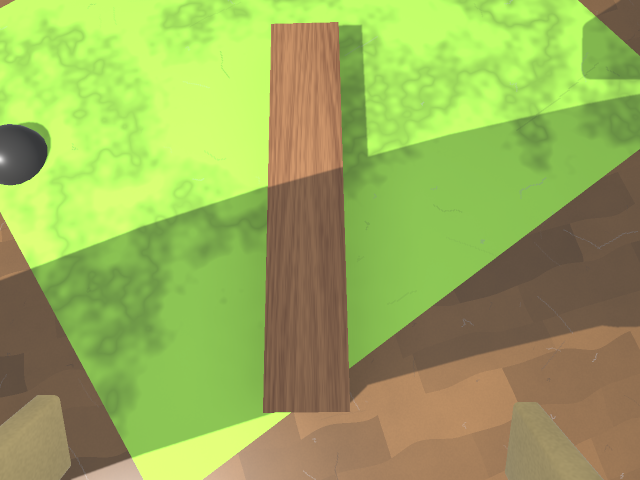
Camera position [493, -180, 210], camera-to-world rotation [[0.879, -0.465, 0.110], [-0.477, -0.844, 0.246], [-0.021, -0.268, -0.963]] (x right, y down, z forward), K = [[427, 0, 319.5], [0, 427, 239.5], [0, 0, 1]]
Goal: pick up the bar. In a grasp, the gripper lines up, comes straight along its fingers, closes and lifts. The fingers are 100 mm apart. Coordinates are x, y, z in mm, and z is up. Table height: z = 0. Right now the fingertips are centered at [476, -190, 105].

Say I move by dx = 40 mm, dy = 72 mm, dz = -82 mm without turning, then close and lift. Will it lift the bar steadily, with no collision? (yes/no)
yes

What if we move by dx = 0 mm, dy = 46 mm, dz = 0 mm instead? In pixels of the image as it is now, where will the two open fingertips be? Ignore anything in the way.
[6, 260] and [400, 262]

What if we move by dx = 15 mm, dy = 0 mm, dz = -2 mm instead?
[130, 398] and [558, 404]

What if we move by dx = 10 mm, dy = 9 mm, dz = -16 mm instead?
[122, 372] and [495, 377]

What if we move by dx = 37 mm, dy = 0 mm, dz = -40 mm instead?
[244, 354] and [552, 357]

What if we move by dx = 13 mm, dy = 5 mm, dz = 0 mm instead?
[109, 383] and [541, 389]

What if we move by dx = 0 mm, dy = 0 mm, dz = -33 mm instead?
[130, 414] and [464, 419]
